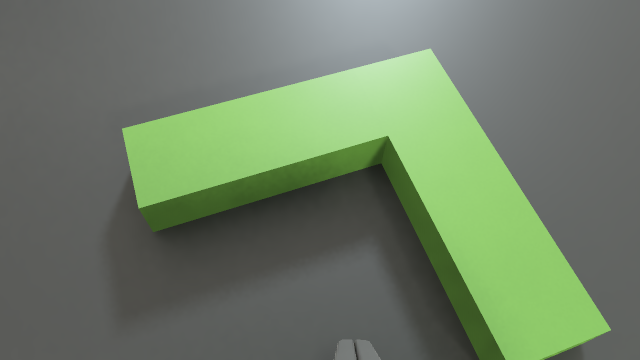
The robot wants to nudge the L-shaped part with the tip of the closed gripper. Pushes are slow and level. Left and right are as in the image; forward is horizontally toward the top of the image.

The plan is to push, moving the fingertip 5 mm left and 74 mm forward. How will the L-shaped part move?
It slides, and turns clockwise by about 20° (seen from above).
